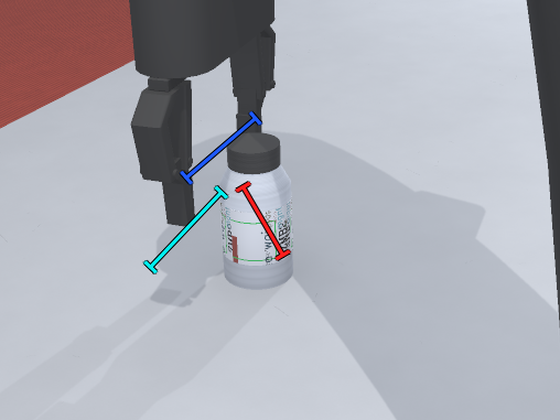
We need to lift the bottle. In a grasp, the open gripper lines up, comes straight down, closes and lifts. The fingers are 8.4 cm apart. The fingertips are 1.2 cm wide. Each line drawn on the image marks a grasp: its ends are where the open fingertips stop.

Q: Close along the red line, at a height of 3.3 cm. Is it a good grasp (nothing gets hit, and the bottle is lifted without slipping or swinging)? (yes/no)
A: yes
